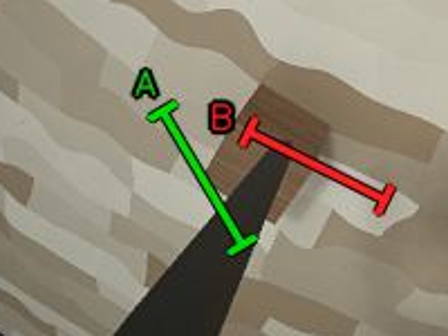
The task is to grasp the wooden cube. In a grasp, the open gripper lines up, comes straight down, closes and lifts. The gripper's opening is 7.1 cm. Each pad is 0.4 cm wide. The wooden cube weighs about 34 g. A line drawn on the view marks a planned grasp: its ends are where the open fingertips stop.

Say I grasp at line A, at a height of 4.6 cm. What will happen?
The fingers miss it, and close on air.
